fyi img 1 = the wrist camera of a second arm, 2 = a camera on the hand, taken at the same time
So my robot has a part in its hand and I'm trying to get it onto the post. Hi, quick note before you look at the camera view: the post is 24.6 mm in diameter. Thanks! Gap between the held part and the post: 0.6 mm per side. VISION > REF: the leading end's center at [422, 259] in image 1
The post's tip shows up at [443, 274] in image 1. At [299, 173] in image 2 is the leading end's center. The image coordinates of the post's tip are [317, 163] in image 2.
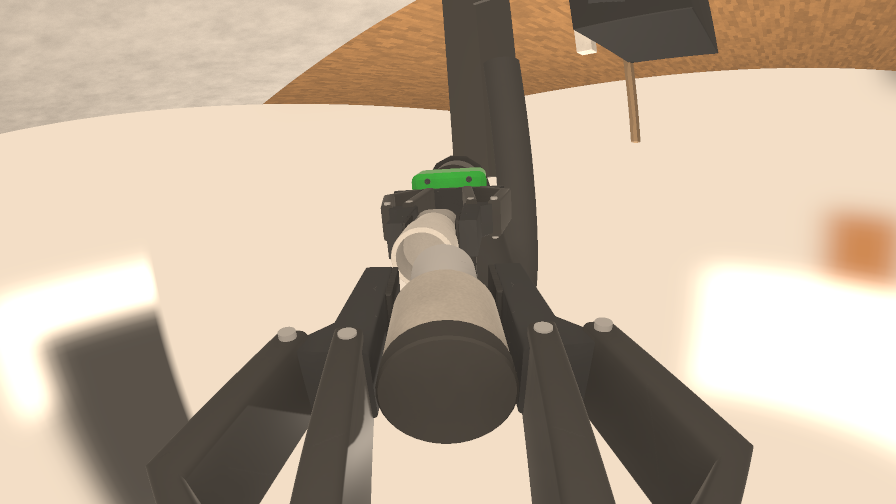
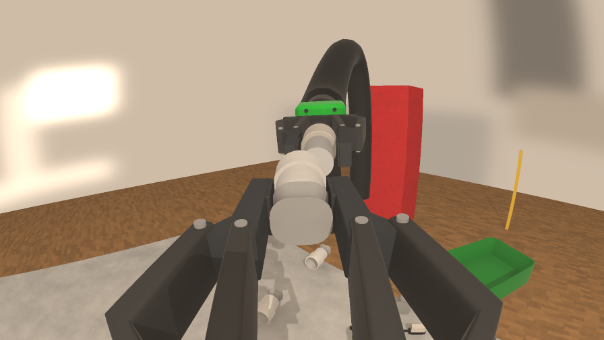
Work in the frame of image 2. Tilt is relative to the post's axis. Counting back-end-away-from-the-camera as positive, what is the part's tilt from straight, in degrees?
-3.4 degrees
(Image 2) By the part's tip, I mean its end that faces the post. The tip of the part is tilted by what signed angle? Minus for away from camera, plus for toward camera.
-3.4°
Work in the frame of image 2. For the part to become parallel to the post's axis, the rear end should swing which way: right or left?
Left
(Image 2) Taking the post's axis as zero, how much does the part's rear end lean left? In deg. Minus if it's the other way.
-5.7
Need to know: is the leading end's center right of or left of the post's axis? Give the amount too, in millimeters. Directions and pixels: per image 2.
Left, 10 mm
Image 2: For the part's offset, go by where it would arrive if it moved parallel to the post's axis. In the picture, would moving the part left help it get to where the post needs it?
No
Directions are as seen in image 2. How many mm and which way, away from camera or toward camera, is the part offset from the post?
3 mm toward the camera.
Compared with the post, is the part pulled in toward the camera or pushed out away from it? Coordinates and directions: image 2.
Pulled in
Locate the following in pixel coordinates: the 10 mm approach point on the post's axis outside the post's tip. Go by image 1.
[443, 264]
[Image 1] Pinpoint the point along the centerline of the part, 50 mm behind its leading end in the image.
[435, 232]
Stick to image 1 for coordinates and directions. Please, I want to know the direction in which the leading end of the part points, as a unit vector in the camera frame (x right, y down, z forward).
[-0.08, 0.29, -0.95]
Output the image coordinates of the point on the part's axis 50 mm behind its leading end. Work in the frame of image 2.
[301, 212]
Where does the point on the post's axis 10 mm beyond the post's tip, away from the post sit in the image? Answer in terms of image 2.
[316, 168]
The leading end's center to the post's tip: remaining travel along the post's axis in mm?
32 mm
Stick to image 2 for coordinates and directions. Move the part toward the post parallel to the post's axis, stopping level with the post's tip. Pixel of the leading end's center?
[304, 156]
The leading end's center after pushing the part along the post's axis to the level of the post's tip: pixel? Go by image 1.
[419, 287]
